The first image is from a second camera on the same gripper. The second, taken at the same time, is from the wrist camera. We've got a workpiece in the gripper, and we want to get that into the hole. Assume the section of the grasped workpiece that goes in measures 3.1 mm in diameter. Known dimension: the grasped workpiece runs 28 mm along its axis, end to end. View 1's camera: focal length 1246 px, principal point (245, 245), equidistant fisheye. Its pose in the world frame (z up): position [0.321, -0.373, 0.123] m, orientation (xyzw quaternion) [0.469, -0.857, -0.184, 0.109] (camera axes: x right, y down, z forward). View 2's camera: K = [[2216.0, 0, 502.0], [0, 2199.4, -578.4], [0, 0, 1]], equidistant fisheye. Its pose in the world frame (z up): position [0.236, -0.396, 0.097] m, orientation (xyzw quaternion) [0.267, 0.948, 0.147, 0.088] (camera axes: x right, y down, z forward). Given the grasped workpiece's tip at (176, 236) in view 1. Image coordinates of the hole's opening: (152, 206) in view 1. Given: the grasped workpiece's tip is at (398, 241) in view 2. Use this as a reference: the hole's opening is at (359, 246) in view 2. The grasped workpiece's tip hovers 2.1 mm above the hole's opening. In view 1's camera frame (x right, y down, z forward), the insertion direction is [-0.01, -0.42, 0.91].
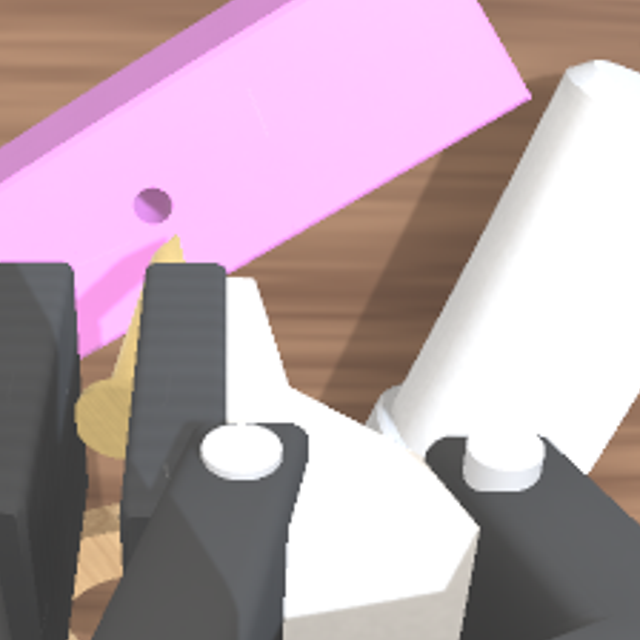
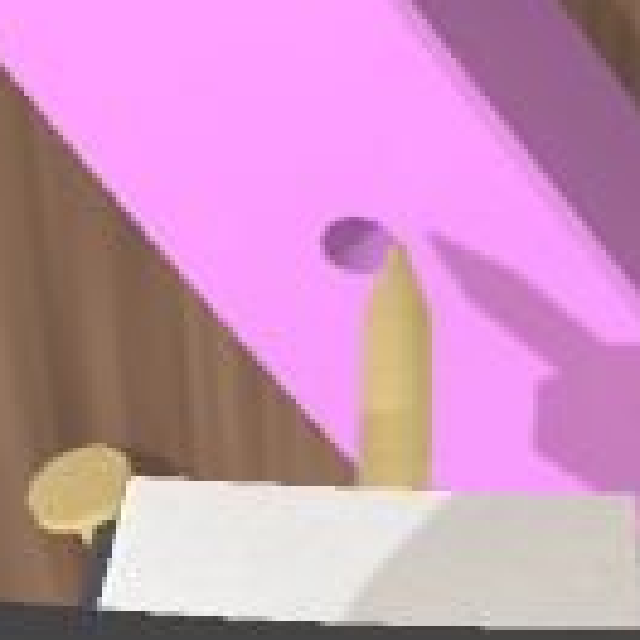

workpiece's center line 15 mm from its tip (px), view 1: (148, 327)
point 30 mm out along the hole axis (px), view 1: (130, 367)
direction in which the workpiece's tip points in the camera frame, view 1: [0.11, -0.51, 0.85]
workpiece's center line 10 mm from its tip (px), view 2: (394, 404)
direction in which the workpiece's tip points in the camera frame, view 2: [-0.02, -0.44, 0.90]
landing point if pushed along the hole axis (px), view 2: (403, 214)
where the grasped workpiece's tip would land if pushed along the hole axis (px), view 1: (177, 227)
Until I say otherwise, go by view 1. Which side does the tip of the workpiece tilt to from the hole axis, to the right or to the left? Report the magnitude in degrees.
6 degrees right
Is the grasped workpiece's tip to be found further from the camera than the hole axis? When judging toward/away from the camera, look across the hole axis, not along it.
yes
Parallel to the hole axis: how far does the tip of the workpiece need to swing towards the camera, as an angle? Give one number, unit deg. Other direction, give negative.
-7
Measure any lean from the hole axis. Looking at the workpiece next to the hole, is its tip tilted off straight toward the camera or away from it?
Its tip is tilted off toward the camera.
